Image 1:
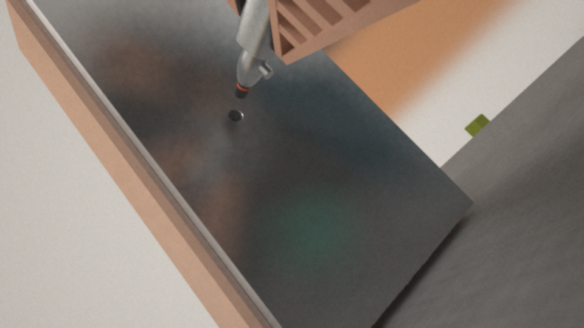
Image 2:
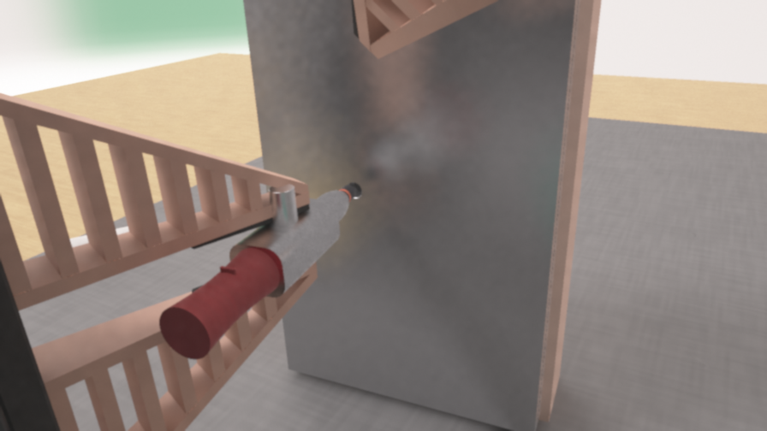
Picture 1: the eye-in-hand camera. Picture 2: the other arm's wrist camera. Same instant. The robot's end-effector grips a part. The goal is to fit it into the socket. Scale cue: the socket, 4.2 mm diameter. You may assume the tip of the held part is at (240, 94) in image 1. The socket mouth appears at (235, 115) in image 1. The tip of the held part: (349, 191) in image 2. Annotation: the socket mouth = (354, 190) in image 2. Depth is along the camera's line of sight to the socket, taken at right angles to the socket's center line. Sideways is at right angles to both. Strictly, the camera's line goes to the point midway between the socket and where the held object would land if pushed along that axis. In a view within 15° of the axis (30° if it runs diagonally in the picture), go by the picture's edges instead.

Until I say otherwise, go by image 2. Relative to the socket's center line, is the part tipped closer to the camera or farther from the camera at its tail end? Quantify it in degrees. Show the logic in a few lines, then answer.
Tip at (349, 191)
50 mm back along its center line: (227, 296)
If it were straight, that would be at (218, 294)
The difference has a component of 5.9 px closer to the camera
At about 3.95 px/mm, that's 5.9 / 3.95 = 1.5 mm
Its tail end leans asin(1.5 / 50) = 2° that way, so its tip points farther from the camera
Answer: Closer, 2 degrees
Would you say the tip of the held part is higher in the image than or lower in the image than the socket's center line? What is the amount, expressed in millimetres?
Higher, 0.5 mm
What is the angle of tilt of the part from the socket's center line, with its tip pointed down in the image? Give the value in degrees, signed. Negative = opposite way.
-1
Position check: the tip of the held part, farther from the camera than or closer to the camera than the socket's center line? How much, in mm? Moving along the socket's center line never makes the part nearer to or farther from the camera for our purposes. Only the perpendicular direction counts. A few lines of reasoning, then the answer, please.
Image 2: tip at (349, 191), socket at (354, 190)
Image 1: tip at (240, 94), socket at (235, 115)
Let g be the gap along the axis, d the offset away from image 2's camera, and s the offset downward in image 2
s ≈ -0.5 mm
In image 2 it looks 1.1 mm out along the axis: 0.56 g + 0.83 d = 1.1
In image 1 it looks 5.9 mm out along the axis: 0.68 g - 0.74 d + 0.03 s = 5.9
Solving: g = 5.8 mm, d = -2.6 mm
Answer: Closer, 2.6 mm
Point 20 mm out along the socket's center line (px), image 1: (254, 62)
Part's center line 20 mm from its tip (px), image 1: (263, 35)
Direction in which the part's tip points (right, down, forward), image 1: [-0.37, 0.55, 0.75]
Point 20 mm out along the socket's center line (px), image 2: (314, 221)
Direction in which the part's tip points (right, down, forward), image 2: [0.36, -0.39, 0.85]
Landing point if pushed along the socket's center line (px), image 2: (359, 183)
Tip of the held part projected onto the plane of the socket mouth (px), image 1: (235, 108)
